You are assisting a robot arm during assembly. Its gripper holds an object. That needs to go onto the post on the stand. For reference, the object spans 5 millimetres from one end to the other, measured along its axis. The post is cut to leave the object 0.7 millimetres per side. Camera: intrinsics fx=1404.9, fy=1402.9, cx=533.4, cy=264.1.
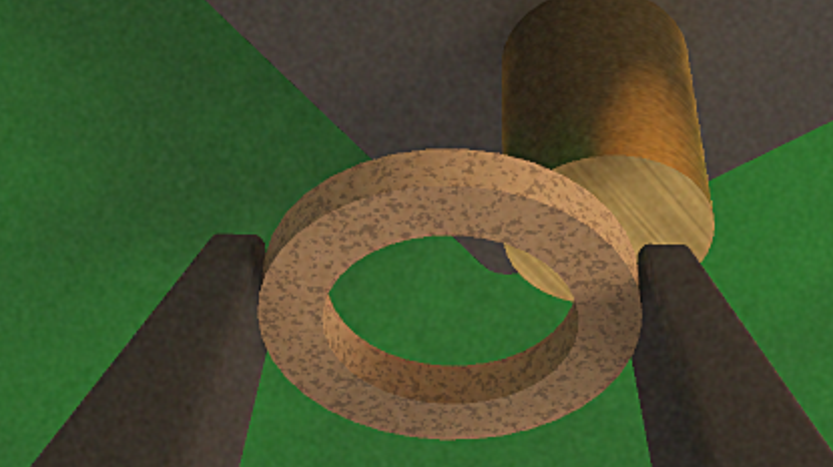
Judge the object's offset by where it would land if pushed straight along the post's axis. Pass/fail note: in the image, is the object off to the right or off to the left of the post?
Off to the left
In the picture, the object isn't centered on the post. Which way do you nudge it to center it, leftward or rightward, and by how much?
Rightward, 16.7 mm
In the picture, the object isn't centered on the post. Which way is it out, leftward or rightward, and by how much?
Leftward, 16.7 mm
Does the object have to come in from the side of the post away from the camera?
No
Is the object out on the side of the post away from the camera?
No
